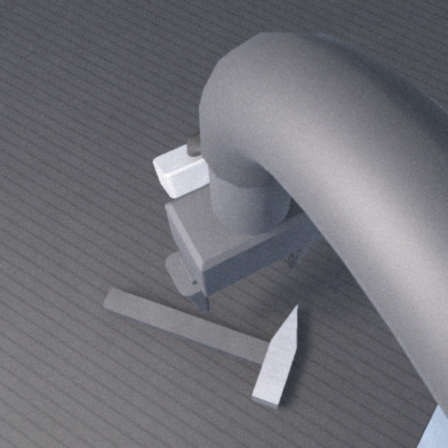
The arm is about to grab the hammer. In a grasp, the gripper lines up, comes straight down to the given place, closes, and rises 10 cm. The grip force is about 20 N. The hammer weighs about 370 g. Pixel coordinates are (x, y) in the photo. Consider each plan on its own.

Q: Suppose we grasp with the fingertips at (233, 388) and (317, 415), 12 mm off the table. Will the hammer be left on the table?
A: No.

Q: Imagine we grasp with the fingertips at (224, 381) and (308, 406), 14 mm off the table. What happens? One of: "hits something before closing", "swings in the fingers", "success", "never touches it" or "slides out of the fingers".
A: success

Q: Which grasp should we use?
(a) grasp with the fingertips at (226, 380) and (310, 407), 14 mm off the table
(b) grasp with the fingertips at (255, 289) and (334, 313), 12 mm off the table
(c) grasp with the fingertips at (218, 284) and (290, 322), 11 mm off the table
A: (a)
